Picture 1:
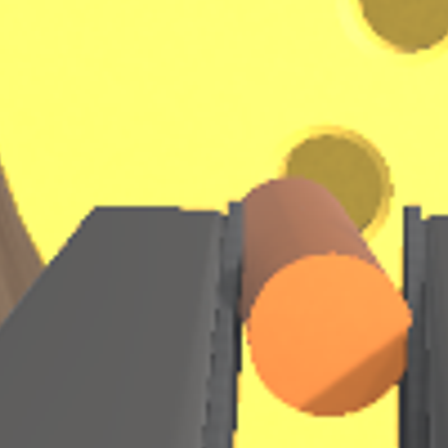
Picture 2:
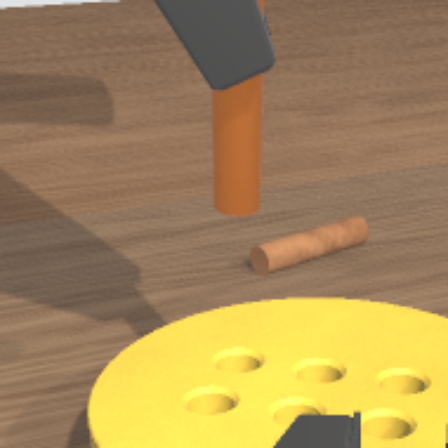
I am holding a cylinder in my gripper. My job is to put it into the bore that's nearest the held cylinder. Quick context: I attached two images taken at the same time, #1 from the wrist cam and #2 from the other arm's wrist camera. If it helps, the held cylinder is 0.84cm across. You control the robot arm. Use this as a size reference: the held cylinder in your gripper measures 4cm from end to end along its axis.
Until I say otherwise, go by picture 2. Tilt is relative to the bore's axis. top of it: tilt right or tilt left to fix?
left

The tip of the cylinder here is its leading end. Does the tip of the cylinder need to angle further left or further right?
Further right

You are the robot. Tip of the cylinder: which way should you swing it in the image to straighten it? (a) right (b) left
a

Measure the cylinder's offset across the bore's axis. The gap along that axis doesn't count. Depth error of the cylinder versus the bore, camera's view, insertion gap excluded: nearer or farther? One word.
nearer

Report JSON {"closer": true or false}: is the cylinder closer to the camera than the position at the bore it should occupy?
{"closer": true}

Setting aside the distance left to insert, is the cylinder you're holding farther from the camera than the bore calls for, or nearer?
Nearer

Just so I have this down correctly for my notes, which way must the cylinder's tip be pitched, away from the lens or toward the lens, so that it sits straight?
Toward

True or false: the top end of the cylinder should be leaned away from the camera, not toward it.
True

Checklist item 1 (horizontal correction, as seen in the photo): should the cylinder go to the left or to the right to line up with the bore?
Left
